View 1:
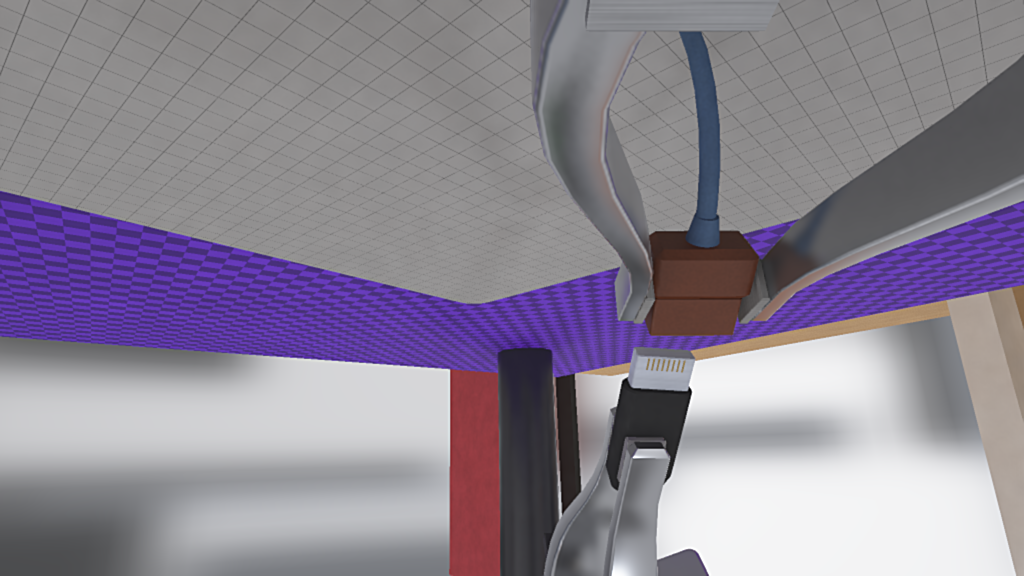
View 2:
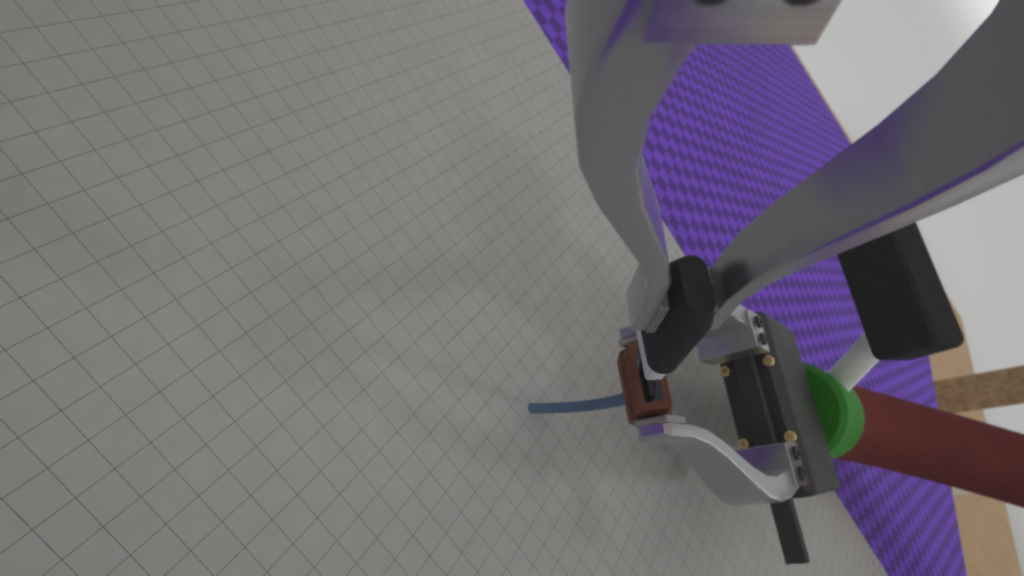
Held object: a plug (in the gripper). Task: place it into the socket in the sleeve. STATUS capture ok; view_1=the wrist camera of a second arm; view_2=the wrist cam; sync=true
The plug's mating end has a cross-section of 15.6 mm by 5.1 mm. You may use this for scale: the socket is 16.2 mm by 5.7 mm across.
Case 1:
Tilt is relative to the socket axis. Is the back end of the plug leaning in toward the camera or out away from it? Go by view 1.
toward

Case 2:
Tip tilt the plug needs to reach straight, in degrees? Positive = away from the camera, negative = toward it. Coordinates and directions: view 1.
-10.0°

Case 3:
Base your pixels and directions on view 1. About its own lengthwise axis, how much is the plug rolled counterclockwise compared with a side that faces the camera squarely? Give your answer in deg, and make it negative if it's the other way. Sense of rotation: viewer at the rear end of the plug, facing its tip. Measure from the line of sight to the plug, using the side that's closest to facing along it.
-21.7

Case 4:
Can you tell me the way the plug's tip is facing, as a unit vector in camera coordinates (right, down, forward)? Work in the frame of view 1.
[0.09, -0.92, -0.39]

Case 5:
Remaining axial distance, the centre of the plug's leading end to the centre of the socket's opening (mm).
9.0 mm

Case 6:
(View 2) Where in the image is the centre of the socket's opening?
[649, 374]

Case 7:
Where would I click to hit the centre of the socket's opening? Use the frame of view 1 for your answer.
[686, 324]

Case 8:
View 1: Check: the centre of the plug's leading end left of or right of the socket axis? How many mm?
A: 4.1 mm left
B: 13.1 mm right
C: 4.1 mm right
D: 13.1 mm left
A

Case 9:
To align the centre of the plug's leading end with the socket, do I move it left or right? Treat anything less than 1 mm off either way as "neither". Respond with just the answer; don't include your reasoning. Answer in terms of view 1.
right

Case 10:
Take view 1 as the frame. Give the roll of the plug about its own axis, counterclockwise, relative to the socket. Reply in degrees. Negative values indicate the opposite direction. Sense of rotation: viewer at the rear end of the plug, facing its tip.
-1.9

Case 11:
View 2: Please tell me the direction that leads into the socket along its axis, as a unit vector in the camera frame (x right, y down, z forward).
[0.11, 0.34, 0.93]

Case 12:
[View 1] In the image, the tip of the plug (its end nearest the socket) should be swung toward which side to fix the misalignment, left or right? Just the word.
left

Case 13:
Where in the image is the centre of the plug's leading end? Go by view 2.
[649, 354]

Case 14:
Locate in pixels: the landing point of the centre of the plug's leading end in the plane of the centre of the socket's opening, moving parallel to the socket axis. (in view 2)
[645, 361]

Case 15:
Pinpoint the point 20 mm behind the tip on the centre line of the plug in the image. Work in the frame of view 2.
[667, 326]

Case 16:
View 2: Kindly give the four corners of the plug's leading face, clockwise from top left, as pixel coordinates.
[635, 329], [652, 328], [663, 379], [645, 380]

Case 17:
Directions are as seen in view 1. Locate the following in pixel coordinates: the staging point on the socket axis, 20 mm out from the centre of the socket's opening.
[675, 385]

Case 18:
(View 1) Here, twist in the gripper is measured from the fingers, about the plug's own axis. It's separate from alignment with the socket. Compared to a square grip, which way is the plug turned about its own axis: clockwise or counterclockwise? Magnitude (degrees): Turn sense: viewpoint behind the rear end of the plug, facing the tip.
3.4° counterclockwise

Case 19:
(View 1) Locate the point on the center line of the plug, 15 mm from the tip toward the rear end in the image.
[653, 401]

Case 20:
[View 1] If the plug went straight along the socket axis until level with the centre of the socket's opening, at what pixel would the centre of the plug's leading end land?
[669, 324]

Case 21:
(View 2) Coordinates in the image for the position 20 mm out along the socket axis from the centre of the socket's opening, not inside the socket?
[657, 359]

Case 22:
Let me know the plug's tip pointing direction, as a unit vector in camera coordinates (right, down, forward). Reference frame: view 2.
[-0.02, 0.45, 0.89]

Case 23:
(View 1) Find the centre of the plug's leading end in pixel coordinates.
[664, 352]

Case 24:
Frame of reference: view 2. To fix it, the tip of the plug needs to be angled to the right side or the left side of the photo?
It needs to be angled to the right side.

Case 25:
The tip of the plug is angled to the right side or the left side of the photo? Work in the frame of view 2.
It is angled to the left side.
